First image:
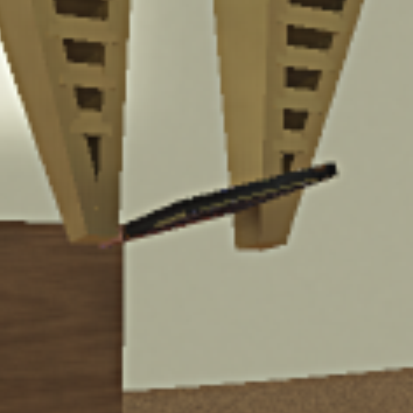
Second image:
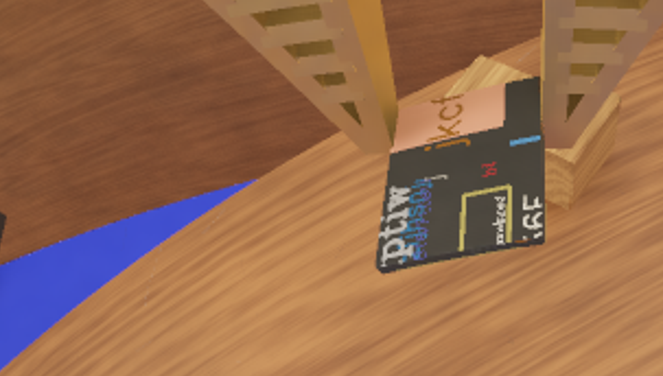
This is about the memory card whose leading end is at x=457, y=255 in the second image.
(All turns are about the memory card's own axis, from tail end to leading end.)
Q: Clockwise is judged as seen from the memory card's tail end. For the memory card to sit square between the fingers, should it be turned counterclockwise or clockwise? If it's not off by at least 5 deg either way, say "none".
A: Counterclockwise

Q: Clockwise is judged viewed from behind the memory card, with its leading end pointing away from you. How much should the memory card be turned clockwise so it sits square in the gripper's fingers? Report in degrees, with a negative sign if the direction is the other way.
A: -16

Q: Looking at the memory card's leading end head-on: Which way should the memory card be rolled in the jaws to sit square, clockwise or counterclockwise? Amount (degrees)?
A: 16 deg clockwise

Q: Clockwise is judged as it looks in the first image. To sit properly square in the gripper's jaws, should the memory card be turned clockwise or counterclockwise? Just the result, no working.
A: Clockwise
